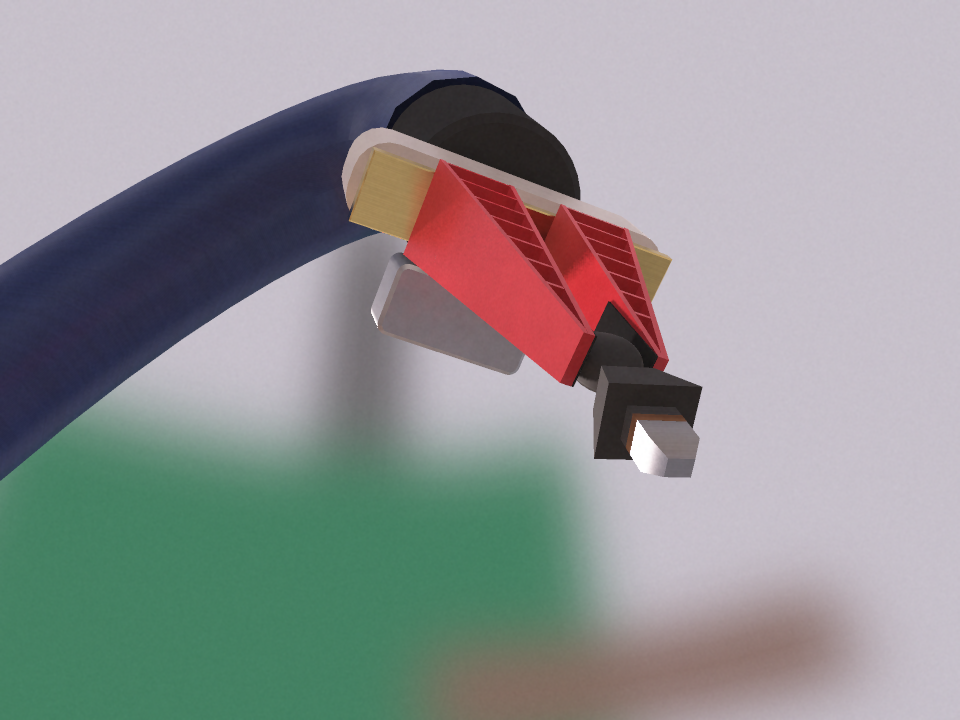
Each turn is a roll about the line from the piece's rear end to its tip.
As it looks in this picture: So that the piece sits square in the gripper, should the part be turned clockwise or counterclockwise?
Clockwise
